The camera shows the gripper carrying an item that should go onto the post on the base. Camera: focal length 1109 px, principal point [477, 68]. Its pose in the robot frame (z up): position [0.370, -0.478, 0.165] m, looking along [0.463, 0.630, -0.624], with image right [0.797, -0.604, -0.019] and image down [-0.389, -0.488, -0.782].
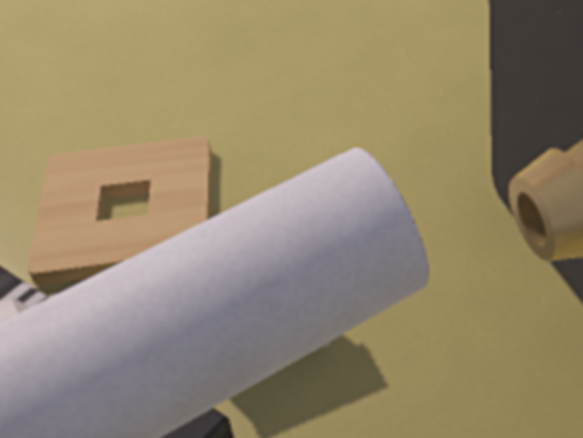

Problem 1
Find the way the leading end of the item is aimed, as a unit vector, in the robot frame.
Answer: [1.00, -0.06, 0.06]
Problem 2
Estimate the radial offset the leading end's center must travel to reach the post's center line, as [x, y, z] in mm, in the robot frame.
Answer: [-0.7, -4.4, -5.6]
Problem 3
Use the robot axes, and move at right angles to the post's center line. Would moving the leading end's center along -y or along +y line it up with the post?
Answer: -y
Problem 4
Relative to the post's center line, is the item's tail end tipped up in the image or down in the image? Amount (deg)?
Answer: 6 degrees down
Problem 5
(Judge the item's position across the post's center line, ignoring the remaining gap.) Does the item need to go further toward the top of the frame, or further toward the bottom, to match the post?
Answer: Further toward the bottom
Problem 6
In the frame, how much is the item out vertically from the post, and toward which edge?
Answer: 7 mm, toward the top edge
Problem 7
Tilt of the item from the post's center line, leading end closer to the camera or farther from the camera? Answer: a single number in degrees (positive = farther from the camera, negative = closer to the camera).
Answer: 1
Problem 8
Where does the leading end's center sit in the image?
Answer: [389, 217]
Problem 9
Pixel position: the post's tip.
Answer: [531, 218]
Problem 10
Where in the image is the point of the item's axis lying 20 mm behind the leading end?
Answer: [242, 294]
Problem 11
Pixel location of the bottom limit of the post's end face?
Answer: [548, 260]
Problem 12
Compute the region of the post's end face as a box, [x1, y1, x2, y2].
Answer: [509, 176, 554, 260]
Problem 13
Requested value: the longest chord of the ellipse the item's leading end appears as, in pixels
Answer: 156
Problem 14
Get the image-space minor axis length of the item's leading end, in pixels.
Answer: 42
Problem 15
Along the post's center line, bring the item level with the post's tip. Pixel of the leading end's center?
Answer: [514, 167]
